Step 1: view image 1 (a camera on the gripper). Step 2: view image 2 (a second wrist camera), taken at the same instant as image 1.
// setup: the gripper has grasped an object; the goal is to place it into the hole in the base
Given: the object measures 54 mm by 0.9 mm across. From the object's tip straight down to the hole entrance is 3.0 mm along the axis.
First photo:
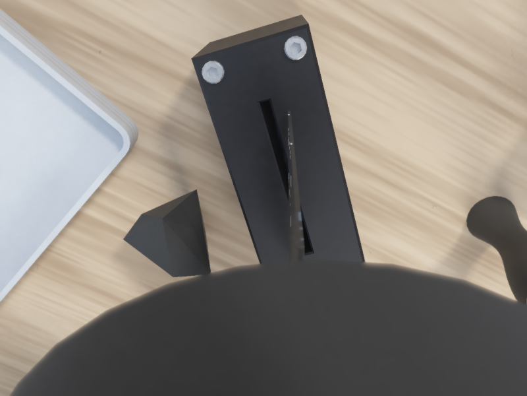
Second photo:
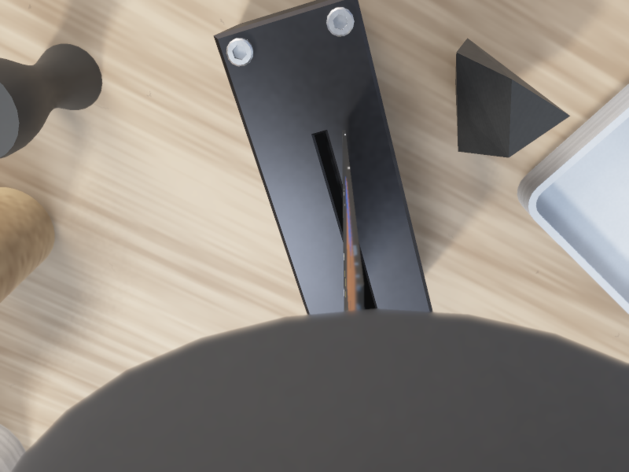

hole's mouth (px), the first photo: [287, 182]
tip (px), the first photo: [289, 191]
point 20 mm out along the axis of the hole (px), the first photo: [288, 207]
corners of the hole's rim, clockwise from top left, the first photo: [259, 103], [269, 100], [312, 252], [303, 254]
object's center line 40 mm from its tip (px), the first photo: [293, 251]
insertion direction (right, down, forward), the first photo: [0.02, -0.40, 0.92]
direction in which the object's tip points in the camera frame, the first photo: [0.02, -0.40, 0.92]
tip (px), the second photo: [344, 226]
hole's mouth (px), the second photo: [347, 228]
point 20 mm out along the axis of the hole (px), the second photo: [349, 258]
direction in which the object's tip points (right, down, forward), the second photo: [0.02, -0.39, 0.92]
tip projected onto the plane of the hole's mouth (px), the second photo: [344, 222]
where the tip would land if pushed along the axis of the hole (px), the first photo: [289, 187]
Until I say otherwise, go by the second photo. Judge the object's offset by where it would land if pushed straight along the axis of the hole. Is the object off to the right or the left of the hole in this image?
The left
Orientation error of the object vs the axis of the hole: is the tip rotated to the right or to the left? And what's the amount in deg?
0°
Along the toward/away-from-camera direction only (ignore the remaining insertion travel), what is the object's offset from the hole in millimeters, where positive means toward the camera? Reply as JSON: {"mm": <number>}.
{"mm": 1.9}
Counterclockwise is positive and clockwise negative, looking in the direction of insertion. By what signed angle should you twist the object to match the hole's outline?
+14°
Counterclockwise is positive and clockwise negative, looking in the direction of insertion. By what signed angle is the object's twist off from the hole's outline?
-14°
